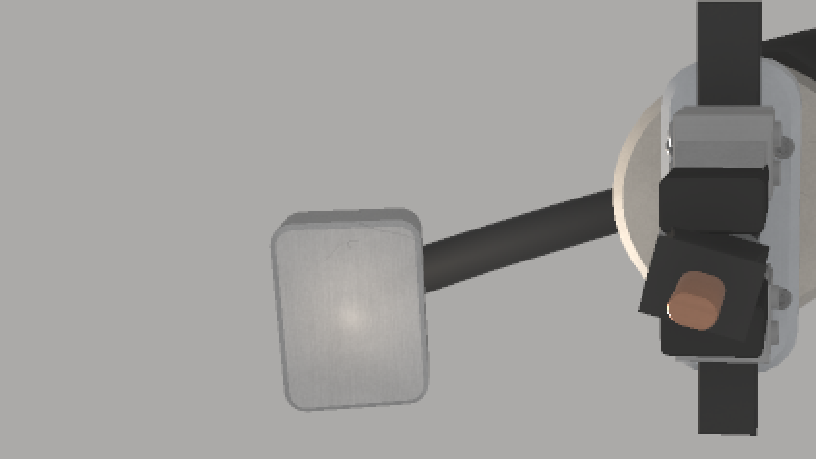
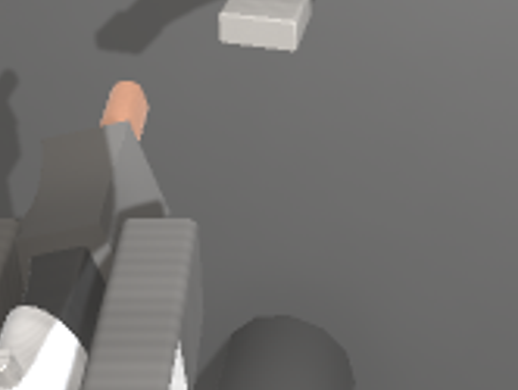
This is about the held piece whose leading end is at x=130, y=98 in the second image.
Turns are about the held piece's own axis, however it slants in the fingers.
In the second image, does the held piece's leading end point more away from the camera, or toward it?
Away
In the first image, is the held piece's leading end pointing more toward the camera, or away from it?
Toward
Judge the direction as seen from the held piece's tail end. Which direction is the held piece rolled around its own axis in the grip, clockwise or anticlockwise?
Anticlockwise
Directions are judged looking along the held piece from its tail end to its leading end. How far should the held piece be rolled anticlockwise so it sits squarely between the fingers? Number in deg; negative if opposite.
-15
